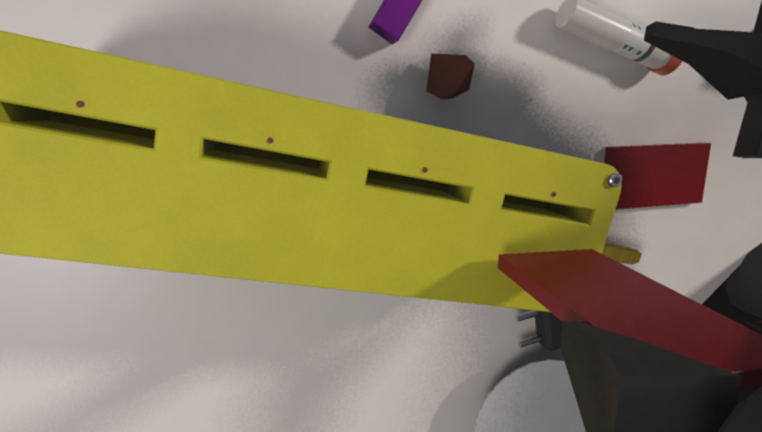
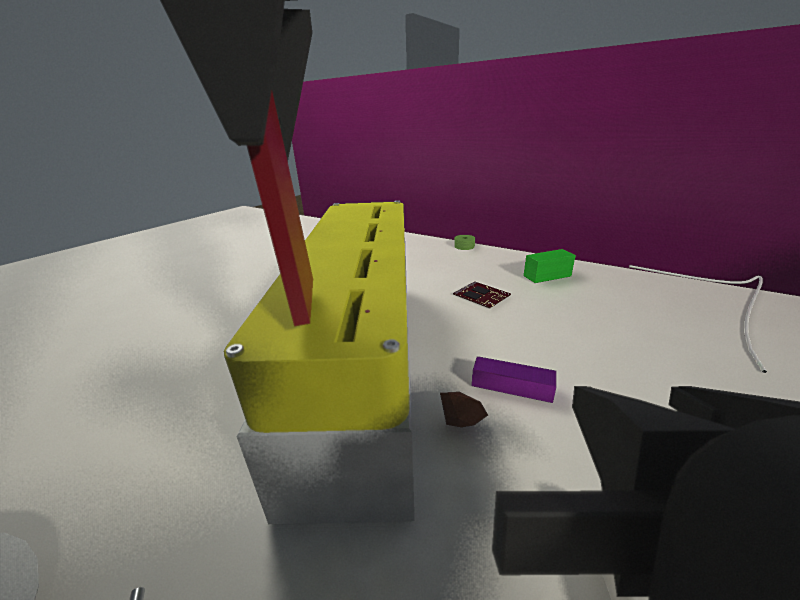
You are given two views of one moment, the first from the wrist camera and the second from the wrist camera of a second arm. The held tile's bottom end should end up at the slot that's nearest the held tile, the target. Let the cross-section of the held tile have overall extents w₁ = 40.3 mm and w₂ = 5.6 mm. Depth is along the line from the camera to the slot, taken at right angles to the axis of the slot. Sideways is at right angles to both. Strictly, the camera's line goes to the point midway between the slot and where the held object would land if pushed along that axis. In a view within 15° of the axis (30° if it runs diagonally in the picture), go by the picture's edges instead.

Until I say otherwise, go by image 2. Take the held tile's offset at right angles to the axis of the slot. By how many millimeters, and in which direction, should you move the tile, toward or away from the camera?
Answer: 4.7 mm toward the camera
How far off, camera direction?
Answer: 4.7 mm too far from the camera.
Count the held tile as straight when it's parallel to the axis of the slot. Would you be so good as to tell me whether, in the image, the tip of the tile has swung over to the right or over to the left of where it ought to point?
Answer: It has swung 3° over to the right.
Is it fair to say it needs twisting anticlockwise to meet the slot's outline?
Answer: No
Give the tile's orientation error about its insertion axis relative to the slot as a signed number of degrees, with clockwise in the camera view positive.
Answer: -11°
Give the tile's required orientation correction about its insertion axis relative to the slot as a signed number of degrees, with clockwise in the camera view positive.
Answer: 11°
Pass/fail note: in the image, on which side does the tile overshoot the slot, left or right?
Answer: Left
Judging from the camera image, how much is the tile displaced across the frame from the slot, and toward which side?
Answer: 17.3 mm toward the left
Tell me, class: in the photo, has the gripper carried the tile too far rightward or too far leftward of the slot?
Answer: It has carried it too far leftward.
